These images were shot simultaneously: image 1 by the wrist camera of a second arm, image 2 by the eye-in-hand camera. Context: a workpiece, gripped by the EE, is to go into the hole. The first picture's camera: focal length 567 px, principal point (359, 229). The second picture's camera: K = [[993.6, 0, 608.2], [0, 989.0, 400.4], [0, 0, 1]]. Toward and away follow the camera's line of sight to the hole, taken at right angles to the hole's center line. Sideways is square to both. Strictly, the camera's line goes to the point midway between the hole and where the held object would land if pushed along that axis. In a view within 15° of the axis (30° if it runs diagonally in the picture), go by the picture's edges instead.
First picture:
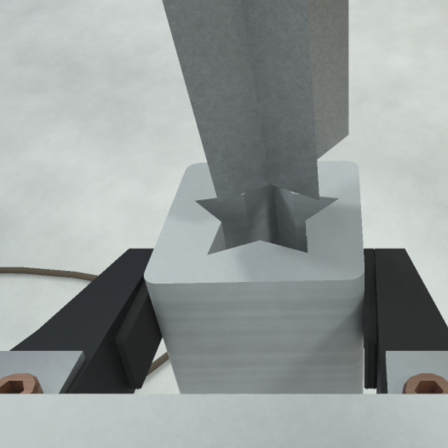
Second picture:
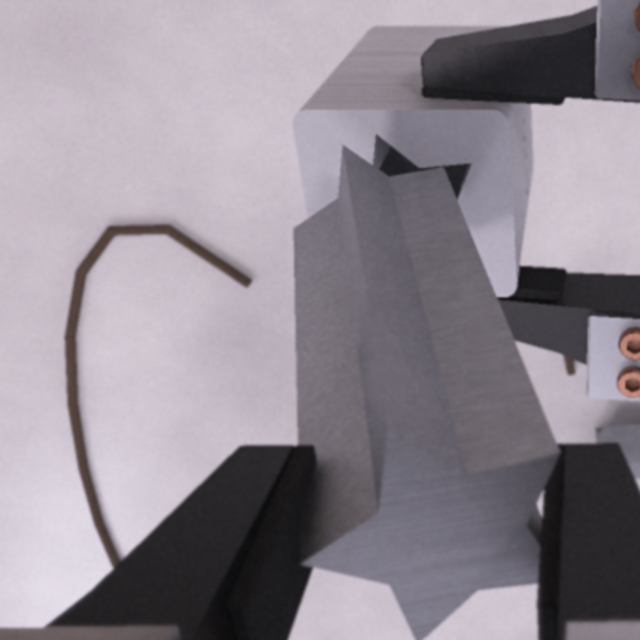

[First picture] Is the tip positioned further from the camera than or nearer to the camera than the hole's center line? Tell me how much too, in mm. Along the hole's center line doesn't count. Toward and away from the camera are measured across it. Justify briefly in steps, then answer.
The first picture: tip at (273, 152), hole at (264, 213)
The second picture: tip at (379, 220), hole at (410, 208)
Let g be the gap along the axis, d the offset away from the first picture's camera, and s the offset to the right in the first picture
s ≈ 2.5 mm
In the first picture it looks 9.7 mm out along the axis: 0.82 g + 0.58 d - 0.01 s = 9.7
In the second picture it looks -3.5 mm across the axis (right is positive): -0.82 d - 0.57 s = -3.5
Solving: g = 10.1 mm, d = 2.5 mm
Final answer: Further, 2.5 mm

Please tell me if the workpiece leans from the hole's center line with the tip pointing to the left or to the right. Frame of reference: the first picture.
Right

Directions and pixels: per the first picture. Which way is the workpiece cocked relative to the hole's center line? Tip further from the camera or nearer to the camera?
Further

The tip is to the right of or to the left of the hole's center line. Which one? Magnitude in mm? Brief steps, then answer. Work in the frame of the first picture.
Tip at (273, 152), hole at (264, 213)
Gap along the axis ≈ 10.1 mm
Pushed straight in, it lands at (278, 203)
Its miss has a component of 14.9 px to the right
Scale that way ≈ 5.92 px/mm
Offset = 14.9 / 5.92 = 2.5 mm
Final answer: Right, 2.5 mm
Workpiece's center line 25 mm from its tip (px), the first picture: (252, 10)
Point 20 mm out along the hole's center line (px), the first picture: (251, 103)
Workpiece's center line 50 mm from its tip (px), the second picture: (414, 379)
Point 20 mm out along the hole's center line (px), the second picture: (389, 258)
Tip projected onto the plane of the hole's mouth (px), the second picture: (390, 196)
